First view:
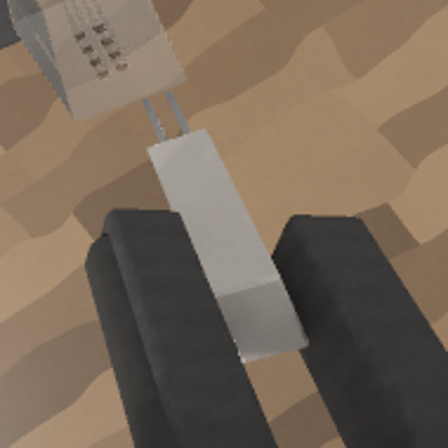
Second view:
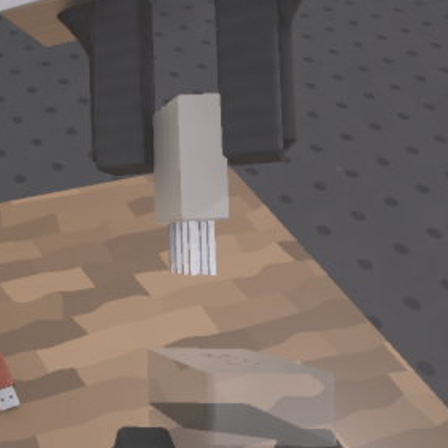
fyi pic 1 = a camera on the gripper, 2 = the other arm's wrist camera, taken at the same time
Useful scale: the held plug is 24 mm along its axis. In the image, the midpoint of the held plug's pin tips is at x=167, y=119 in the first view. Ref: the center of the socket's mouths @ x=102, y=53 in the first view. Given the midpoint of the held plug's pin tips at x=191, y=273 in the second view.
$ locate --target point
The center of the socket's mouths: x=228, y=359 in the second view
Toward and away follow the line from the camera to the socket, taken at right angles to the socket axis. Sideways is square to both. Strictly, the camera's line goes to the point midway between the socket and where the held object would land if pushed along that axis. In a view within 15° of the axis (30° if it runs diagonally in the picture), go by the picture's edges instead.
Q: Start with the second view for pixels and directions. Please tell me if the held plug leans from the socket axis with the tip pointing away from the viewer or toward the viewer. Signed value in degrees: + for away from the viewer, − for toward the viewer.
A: 3
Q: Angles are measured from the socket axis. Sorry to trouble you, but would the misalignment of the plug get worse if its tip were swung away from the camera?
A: Yes
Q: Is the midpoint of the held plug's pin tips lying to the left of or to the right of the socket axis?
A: Left
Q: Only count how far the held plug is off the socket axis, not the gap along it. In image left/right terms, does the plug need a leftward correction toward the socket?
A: No
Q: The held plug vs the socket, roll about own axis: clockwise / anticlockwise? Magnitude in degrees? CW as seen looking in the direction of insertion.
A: Clockwise, 3 degrees
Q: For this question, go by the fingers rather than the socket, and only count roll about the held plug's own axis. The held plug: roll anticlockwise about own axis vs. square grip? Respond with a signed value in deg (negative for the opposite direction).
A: 30
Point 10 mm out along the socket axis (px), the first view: x=124, y=113
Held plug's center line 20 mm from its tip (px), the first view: x=240, y=278
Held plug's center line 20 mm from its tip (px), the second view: x=186, y=133
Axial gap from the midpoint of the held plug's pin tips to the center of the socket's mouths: 11.6 mm
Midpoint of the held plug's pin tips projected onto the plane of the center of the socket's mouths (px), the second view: x=193, y=357
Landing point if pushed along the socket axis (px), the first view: x=137, y=47
